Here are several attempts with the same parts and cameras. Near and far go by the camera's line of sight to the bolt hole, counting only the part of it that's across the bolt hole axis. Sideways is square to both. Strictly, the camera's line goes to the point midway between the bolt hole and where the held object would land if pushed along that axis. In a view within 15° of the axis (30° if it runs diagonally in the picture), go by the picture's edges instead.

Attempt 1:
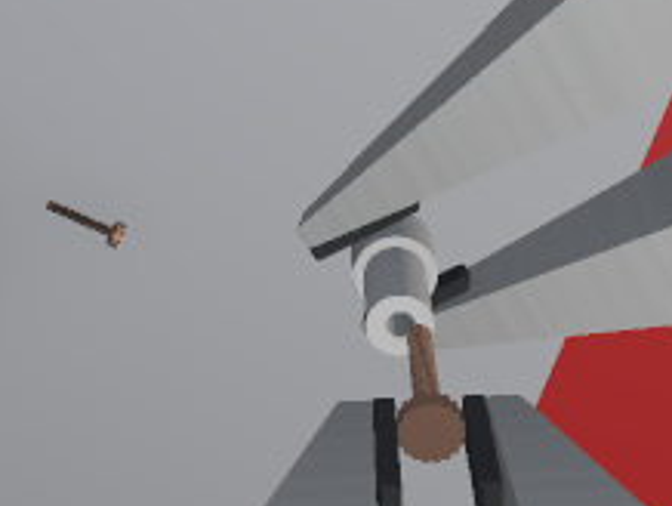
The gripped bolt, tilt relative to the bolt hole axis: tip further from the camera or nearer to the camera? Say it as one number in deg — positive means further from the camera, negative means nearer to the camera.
0
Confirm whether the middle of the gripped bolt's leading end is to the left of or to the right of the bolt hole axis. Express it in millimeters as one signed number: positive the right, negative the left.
2.2
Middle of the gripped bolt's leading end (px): (418, 334)

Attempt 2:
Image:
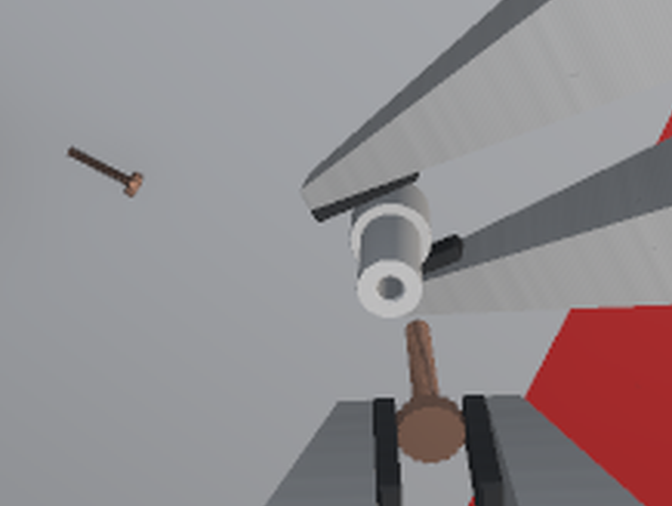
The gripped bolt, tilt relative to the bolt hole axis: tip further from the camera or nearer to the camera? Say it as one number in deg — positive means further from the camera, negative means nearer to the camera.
0
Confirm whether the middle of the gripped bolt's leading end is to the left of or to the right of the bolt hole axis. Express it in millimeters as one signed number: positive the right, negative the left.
3.4
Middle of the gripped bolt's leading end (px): (417, 329)

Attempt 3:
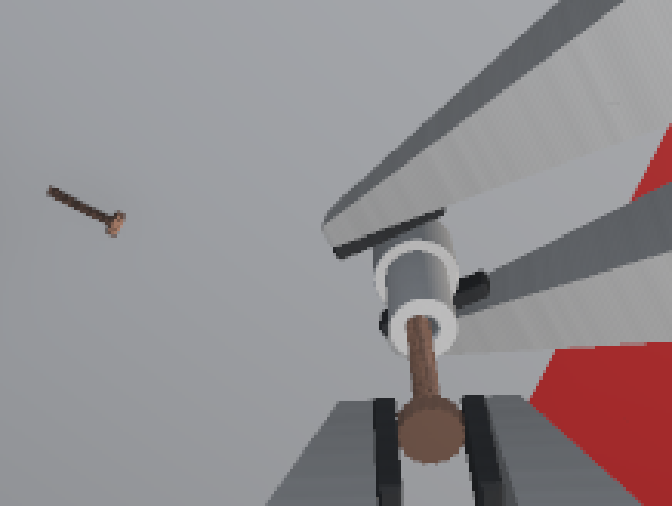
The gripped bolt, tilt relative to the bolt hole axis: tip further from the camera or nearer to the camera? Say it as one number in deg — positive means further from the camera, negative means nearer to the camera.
-5
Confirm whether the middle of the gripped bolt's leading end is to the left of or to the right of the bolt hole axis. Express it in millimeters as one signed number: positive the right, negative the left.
-0.6
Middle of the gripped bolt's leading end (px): (417, 324)

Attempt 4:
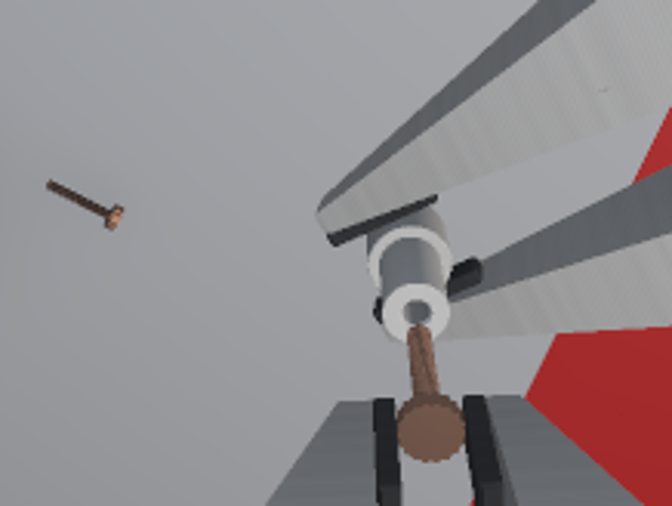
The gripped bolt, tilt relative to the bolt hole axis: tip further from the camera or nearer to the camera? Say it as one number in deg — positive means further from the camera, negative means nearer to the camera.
0
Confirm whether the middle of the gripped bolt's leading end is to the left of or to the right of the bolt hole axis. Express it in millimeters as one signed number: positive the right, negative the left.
0.0
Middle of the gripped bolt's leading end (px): (418, 334)

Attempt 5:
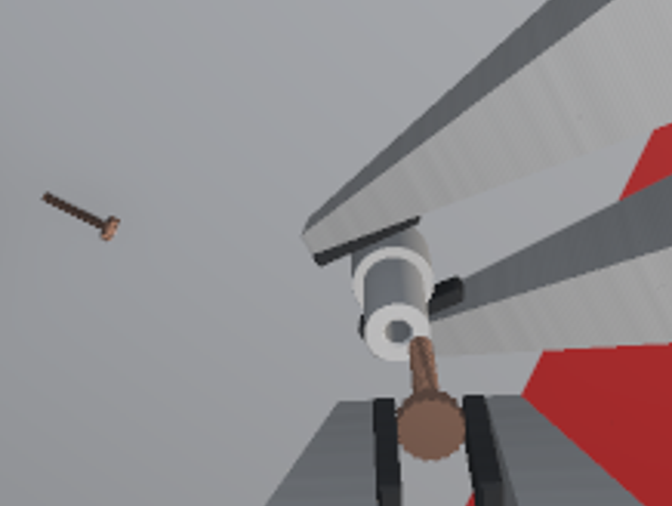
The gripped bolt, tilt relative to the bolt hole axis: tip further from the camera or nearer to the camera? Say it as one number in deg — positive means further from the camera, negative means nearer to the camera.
5
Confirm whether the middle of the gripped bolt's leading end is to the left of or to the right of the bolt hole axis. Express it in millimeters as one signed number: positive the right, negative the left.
2.6
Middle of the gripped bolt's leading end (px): (420, 346)

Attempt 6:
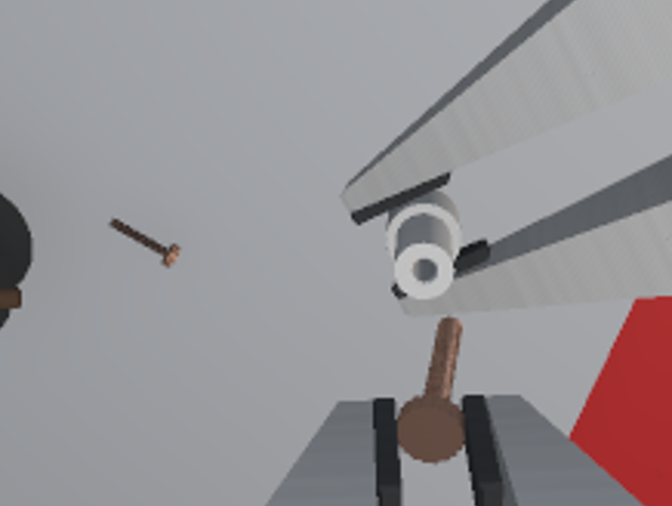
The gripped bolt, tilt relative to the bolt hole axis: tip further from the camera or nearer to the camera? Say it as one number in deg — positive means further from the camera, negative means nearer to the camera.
-9
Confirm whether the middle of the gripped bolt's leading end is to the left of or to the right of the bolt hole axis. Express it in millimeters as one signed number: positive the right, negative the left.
3.1
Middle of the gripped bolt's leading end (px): (450, 326)

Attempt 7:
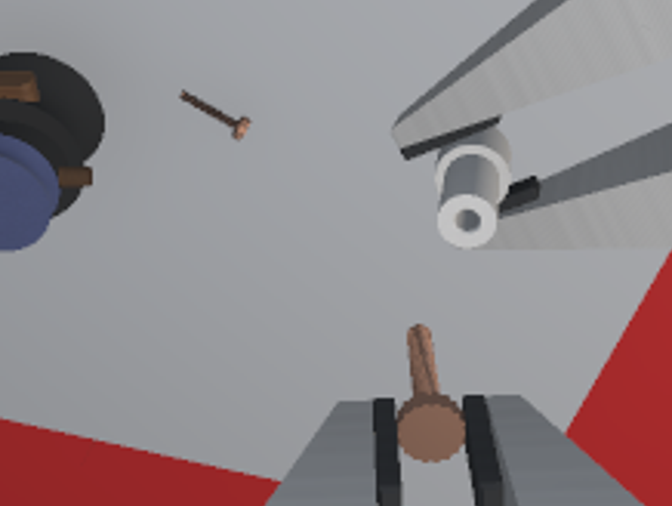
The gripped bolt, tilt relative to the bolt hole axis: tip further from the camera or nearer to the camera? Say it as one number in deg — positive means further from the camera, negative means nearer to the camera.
5
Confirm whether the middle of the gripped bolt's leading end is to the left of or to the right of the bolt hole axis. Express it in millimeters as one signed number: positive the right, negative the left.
-4.1
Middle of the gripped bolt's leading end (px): (418, 334)

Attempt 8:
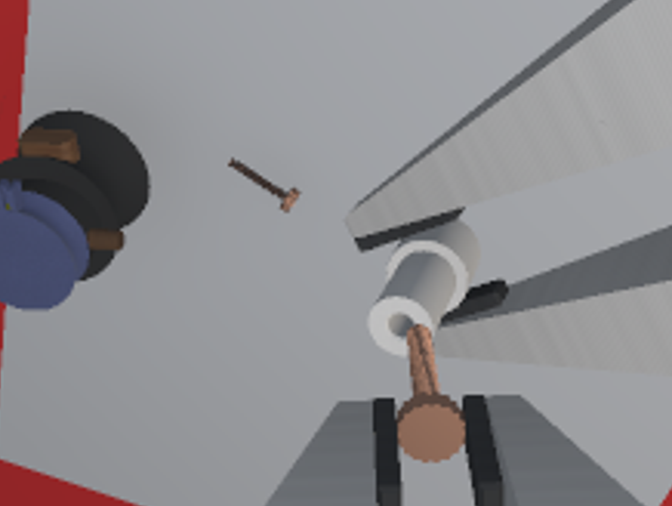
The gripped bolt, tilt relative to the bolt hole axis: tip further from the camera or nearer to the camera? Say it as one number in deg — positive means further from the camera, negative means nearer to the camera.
7
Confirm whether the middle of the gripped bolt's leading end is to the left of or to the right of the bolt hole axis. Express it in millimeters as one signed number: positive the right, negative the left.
2.4
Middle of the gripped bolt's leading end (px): (418, 334)
